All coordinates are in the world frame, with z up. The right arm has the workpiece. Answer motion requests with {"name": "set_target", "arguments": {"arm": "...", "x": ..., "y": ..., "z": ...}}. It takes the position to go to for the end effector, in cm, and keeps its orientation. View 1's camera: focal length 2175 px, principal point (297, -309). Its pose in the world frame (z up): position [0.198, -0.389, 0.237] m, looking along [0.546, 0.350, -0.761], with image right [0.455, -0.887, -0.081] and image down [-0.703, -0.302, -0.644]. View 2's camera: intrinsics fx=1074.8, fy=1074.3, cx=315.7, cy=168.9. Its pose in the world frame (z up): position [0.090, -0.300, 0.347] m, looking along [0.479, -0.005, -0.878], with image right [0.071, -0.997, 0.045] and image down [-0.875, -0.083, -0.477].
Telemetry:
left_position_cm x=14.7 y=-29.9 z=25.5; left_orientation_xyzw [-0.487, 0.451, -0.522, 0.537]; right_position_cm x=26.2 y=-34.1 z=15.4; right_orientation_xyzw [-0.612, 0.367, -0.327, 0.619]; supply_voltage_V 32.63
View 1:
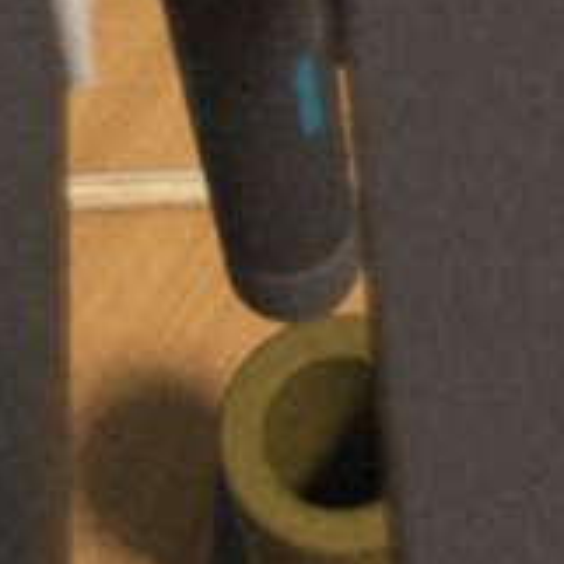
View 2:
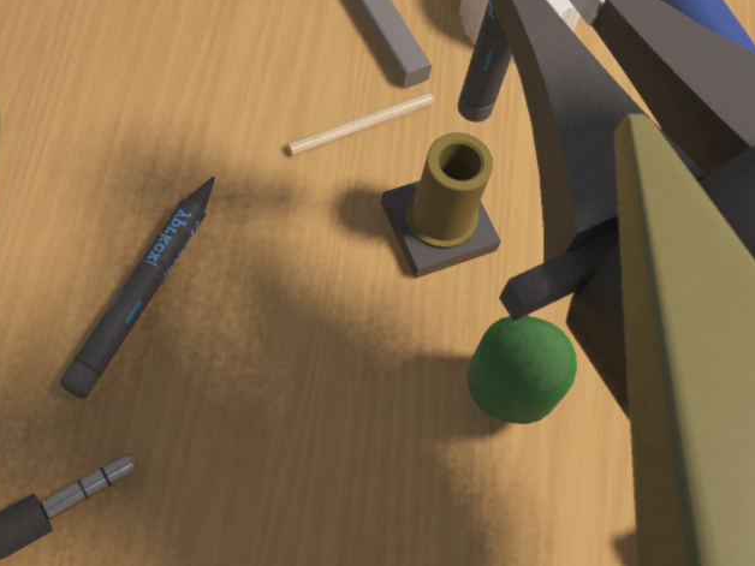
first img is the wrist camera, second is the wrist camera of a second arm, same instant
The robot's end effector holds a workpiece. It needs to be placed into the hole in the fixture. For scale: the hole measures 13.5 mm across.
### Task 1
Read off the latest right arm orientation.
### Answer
[-0.612, 0.367, -0.327, 0.619]
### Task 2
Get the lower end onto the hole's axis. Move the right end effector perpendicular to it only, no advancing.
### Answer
{"name": "set_target", "arguments": {"arm": "right", "x": 26.3, "y": -34.2, "z": 15.4}}
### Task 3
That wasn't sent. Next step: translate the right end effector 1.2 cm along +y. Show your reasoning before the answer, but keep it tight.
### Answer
Now at x=26.2 y=-34.1 z=15.4
Move by x=0.0 y=1.2 z=0.0
x: 26.2 + 0.0 = 26.2
y: -34.1 + 1.2 = -32.9
z: 15.4 + 0.0 = 15.4
=> {"name": "set_target", "arguments": {"arm": "right", "x": 26.2, "y": -32.9, "z": 15.4}}
